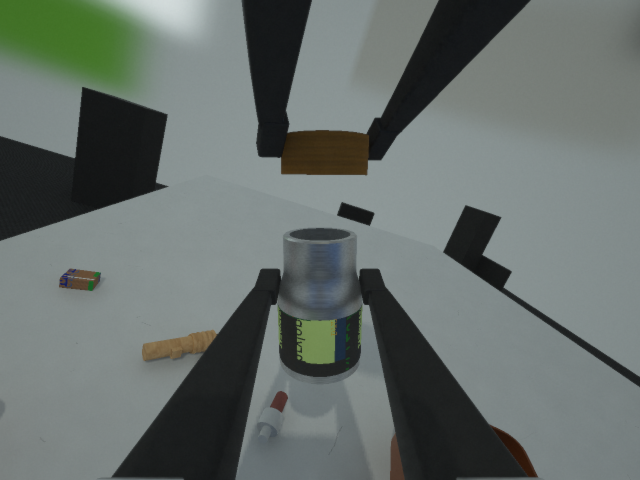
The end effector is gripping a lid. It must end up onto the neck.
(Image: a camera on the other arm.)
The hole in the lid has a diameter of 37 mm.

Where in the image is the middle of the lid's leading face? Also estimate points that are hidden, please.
(324, 174)
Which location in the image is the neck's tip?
(319, 233)
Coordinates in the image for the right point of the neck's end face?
(355, 233)
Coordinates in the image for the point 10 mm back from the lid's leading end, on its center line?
(324, 152)
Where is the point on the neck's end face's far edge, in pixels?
(320, 227)
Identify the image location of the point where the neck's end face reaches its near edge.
(319, 241)
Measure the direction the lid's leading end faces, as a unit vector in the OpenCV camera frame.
[-0.01, 0.98, 0.22]
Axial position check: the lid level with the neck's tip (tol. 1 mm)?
no
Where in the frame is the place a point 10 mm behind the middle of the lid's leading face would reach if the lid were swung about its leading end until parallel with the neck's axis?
(324, 152)
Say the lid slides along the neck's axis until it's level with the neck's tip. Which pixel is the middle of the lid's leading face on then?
(324, 234)
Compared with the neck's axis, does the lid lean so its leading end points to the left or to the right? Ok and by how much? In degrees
0 degrees
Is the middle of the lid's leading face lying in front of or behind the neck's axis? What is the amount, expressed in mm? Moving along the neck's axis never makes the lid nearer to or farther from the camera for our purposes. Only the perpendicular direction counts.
Hard to tell from this view: somewhere between 9 mm in front and 1 mm behind. I'd look again from closer, or from another side.
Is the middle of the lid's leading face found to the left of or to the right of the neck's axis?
right
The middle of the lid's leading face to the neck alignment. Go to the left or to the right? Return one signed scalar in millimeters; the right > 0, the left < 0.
-2
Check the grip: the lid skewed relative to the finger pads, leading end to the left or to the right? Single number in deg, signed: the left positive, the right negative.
0
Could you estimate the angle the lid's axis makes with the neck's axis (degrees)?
1
